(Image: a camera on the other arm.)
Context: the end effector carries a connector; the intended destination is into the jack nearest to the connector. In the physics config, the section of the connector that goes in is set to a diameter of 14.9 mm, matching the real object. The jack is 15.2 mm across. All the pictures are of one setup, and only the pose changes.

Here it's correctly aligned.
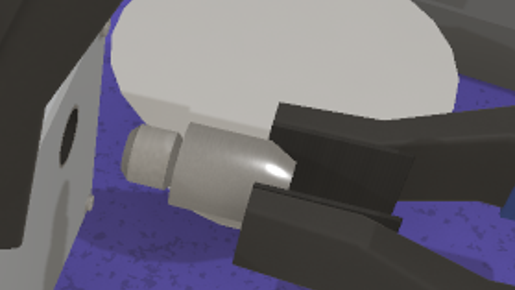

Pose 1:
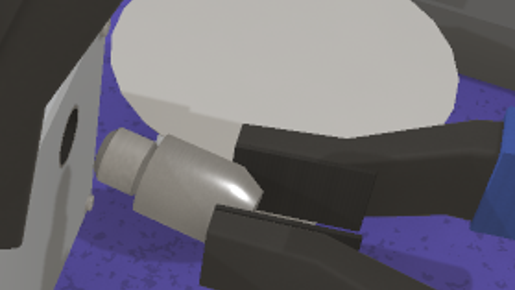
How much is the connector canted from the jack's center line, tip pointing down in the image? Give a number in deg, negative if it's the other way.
-10.0
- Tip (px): [102, 150]
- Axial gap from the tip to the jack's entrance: 0.93 cm

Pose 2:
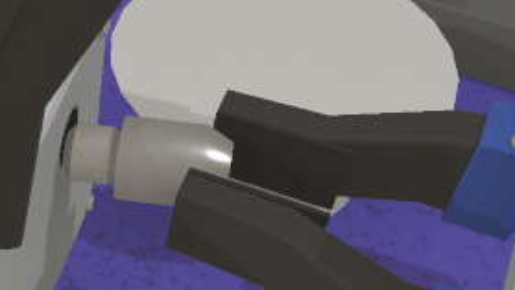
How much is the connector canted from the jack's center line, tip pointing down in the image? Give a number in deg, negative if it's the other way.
6.6
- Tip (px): [66, 150]
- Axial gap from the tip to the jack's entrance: 0.08 cm

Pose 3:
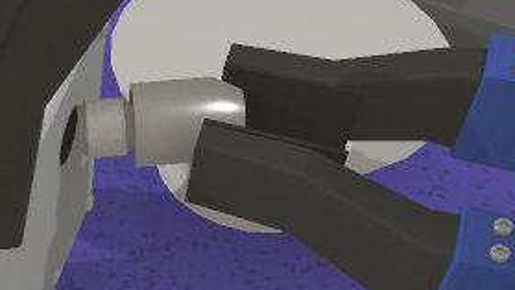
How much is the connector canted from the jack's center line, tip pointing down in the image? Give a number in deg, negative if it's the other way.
18.0
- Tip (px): [78, 130]
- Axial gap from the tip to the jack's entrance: 0.22 cm

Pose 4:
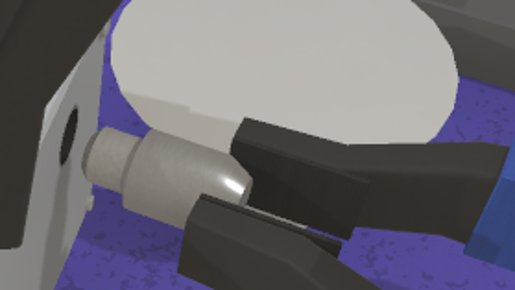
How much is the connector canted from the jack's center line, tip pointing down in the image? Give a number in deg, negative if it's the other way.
-5.3
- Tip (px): [89, 151]
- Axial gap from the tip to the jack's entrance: 0.62 cm

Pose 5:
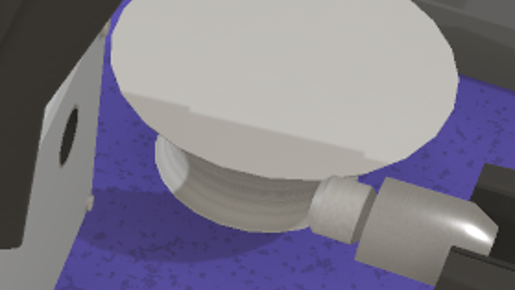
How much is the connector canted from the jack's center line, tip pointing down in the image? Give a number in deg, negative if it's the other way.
-3.9
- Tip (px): [314, 201]
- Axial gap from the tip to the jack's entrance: 6.40 cm

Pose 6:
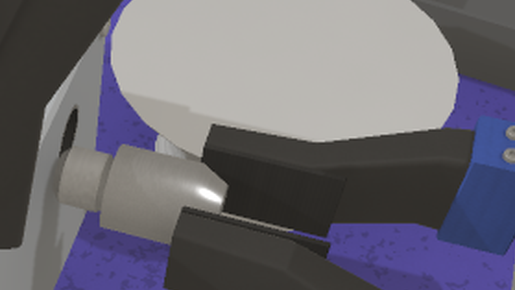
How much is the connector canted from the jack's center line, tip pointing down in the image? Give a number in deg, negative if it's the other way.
0.0
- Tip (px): [59, 172]
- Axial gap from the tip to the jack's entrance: 0.14 cm

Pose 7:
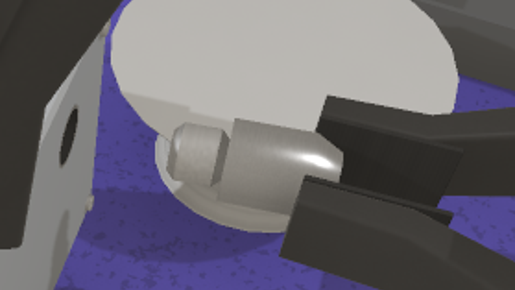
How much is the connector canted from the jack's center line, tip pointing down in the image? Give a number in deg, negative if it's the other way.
2.9
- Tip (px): [170, 149]
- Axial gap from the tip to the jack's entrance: 2.62 cm
